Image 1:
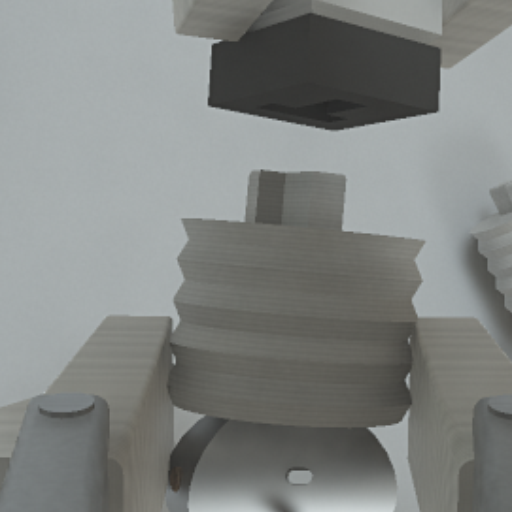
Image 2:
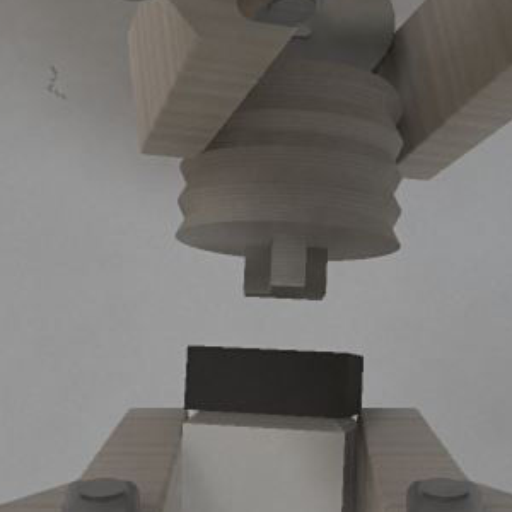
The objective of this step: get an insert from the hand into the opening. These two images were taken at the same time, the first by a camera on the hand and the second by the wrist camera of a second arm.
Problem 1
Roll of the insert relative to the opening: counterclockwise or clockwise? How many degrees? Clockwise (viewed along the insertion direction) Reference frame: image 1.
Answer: 13° counterclockwise
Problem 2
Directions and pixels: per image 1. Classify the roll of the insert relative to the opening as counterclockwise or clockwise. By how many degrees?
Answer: 13° counterclockwise
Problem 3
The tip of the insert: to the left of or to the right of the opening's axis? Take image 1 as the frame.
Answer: Left
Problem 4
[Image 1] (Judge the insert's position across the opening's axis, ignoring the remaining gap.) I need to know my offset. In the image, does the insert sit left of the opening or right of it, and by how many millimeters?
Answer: Left of it, 1.0 mm
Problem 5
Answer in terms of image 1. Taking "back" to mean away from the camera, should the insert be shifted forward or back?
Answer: forward
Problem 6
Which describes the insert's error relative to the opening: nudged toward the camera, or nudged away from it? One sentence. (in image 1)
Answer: It's nudged away from the camera.
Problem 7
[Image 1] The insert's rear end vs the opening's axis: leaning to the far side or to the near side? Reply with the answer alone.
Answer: Far side
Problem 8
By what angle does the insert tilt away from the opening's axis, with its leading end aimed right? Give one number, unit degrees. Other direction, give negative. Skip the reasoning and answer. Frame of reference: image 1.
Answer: 2
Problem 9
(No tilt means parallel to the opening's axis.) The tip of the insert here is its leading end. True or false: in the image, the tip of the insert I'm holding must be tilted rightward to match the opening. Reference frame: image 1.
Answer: False
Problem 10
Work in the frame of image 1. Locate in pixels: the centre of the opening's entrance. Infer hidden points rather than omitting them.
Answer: [321, 109]
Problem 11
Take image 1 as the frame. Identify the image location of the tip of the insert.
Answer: [309, 174]
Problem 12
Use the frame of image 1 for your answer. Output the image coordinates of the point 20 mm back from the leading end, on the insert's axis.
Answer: [293, 349]
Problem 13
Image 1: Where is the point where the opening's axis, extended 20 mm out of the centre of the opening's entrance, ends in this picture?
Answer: [312, 283]
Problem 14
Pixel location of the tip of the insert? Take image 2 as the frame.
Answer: [285, 292]
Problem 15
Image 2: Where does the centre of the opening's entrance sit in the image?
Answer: [280, 351]
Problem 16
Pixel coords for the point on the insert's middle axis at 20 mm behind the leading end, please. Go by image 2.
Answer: [292, 140]
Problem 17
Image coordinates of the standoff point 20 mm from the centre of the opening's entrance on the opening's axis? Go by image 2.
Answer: [288, 192]
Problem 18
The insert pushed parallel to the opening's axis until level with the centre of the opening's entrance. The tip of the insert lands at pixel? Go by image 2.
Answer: [282, 351]
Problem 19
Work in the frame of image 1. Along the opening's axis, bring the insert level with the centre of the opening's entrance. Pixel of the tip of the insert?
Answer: [313, 111]
